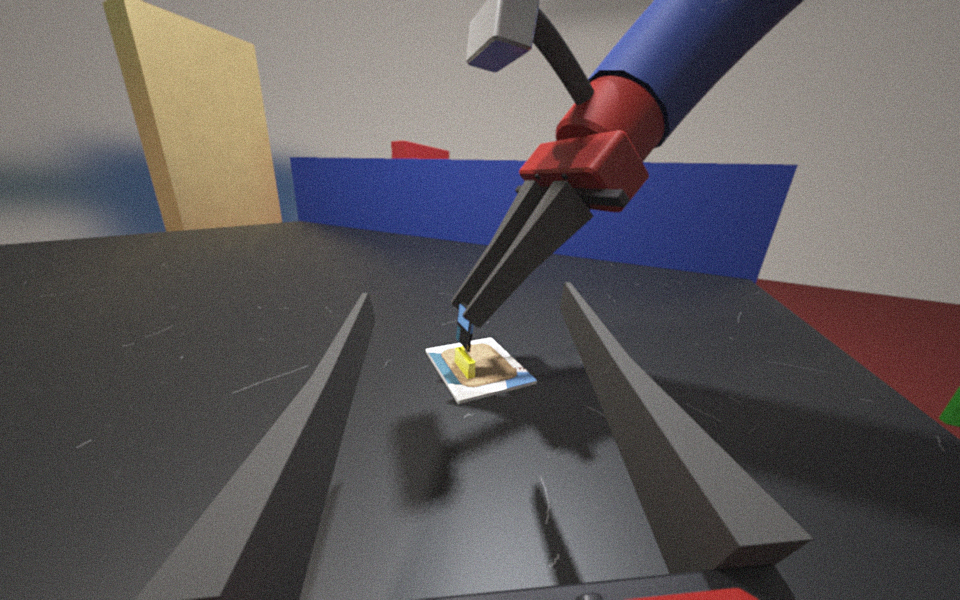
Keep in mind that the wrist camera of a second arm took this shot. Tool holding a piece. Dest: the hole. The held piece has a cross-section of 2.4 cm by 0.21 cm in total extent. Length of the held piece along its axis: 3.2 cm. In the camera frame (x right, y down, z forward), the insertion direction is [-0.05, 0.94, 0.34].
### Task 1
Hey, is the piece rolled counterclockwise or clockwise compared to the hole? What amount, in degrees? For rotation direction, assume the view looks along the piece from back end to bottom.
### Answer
0°
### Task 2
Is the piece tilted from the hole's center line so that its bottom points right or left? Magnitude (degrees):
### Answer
5° left
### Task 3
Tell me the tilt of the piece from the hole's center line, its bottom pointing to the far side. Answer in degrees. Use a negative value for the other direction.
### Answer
-2
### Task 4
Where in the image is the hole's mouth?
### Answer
[464, 354]
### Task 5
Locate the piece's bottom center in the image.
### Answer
[462, 345]
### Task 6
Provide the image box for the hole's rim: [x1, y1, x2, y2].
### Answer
[456, 346, 473, 362]
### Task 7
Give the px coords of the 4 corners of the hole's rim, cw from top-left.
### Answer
[456, 347], [460, 346], [473, 361], [469, 362]
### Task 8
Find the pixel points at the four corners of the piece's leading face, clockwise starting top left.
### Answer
[455, 338], [458, 338], [470, 352], [467, 352]
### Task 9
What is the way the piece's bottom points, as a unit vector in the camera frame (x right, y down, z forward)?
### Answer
[-0.13, 0.94, 0.31]
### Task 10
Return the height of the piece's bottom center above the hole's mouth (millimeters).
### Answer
8
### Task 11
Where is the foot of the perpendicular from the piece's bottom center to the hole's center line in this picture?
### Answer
[465, 344]
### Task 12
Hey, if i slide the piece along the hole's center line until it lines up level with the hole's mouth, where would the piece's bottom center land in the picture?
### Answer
[462, 354]
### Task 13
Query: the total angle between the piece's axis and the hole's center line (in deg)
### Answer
5
